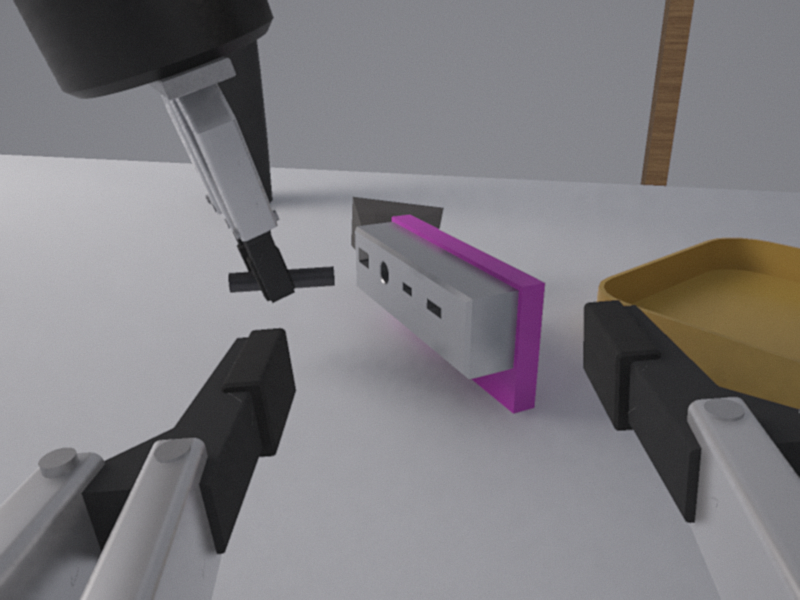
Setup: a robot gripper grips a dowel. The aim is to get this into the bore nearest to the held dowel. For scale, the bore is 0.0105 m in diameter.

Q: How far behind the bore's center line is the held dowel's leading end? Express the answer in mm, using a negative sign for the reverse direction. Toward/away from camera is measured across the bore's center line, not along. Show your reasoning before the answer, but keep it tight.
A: Tip at (334, 276), bore at (384, 272)
Gap along the axis ≈ 22.7 mm
Pushed straight in, it lands at (379, 269)
Its miss has a component of 4.3 px away from the viewer
Scale that way ≈ 0.82 px/mm
Offset = 4.3 / 0.82 = 5.2 mm
=> 5.2
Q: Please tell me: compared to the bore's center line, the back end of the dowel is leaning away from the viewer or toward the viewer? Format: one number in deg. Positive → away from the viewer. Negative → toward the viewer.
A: 17
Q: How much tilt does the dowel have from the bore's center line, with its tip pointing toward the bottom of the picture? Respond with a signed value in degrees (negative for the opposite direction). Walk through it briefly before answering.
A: Tip at (334, 276)
30 mm back along its center line: (268, 280)
If it were straight, that would be at (271, 286)
The difference has a component of 6.2 px toward the top of the picture
At about 2.22 px/mm, that's 6.2 / 2.22 = 2.8 mm
Its back end leans asin(2.8 / 30) = 5° that way, so its tip points toward the bottom of the picture
=> 5
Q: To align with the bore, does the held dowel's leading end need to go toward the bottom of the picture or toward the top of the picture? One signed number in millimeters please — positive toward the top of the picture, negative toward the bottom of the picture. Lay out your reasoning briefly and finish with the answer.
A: Tip at (334, 276), bore at (384, 272)
Gap along the axis ≈ 22.7 mm
Pushed straight in, it lands at (379, 269)
Its miss has a component of 4.3 px toward the top of the picture
Scale that way ≈ 2.11 px/mm
Offset = 4.3 / 2.11 = 2.0 mm
=> -2.0
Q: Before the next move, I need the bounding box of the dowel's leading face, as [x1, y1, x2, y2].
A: [333, 266, 335, 286]
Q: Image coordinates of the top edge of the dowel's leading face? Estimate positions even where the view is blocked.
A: (333, 266)
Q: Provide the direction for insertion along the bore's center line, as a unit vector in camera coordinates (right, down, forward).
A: [0.90, -0.16, 0.41]
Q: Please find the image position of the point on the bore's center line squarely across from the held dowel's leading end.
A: (338, 279)
